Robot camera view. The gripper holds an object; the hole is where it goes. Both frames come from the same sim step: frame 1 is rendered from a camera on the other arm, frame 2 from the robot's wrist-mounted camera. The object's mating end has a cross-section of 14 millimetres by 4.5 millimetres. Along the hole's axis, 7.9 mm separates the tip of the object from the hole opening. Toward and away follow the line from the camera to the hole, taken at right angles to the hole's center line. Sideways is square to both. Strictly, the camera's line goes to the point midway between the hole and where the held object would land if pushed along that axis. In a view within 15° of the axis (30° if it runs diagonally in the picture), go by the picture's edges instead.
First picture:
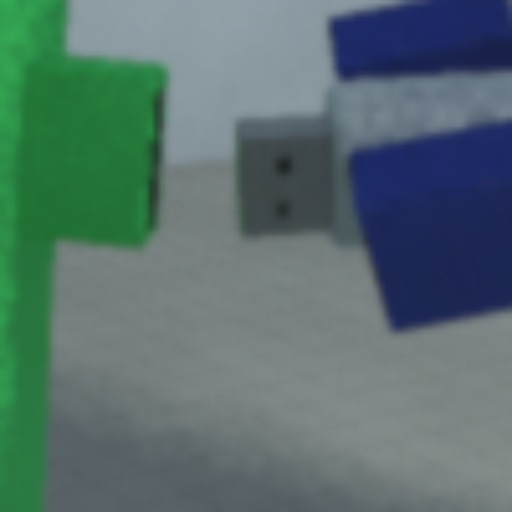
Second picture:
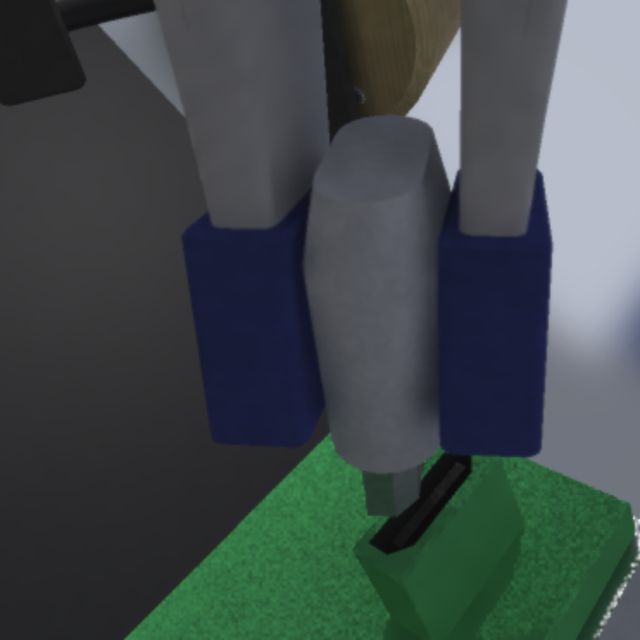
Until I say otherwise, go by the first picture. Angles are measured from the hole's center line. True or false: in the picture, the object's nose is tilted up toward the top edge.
False

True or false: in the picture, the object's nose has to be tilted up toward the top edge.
True

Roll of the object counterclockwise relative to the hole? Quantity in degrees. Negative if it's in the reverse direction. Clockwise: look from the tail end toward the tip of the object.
+34.4

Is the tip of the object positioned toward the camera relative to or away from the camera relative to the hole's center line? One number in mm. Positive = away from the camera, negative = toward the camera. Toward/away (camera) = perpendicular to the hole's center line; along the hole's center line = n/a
+1

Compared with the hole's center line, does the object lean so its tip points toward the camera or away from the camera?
toward

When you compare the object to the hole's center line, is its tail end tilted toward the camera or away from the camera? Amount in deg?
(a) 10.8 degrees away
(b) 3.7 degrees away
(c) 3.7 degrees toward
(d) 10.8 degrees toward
a
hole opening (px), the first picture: (156, 156)
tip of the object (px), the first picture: (237, 173)
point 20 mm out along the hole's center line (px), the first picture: (361, 180)
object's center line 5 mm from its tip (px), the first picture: (288, 169)
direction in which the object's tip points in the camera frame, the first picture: [-1.00, 0.07, -0.04]
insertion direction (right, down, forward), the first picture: [-0.98, -0.13, 0.13]
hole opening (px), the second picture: (428, 498)
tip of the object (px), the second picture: (402, 456)
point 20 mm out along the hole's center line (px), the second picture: (366, 362)
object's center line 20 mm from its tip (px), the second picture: (389, 301)
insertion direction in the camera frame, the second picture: [0.26, 0.83, 0.49]
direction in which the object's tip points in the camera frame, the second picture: [0.00, 0.84, 0.54]
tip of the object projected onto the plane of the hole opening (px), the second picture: (425, 505)
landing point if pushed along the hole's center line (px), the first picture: (156, 164)

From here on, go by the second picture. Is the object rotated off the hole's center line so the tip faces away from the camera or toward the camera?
away

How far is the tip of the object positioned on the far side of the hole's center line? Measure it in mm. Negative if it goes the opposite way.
-1

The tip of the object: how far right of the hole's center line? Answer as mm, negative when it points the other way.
-1
